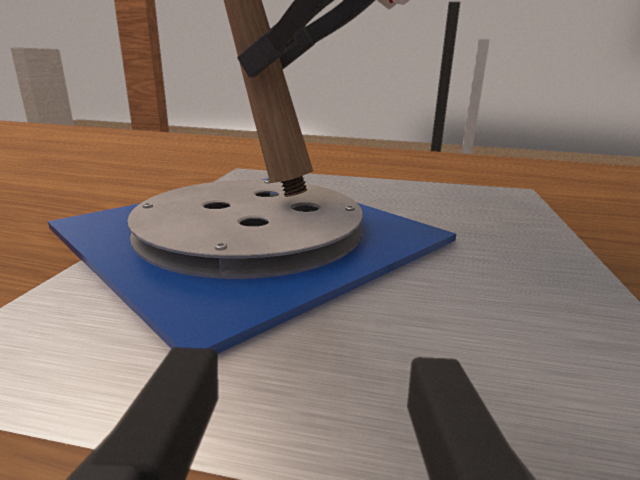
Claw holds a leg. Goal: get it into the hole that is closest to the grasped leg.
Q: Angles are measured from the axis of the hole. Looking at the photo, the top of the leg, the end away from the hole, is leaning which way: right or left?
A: left
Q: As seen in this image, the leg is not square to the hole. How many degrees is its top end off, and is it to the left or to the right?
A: 16 degrees, to the left
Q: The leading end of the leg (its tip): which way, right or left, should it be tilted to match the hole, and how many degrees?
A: Left, 16°
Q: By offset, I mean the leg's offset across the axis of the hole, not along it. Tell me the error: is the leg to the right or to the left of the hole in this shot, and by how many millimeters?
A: To the left, 6.2 millimeters
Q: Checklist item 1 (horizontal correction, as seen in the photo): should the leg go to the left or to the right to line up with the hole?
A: Right
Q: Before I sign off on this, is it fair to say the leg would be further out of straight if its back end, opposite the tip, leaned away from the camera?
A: Yes
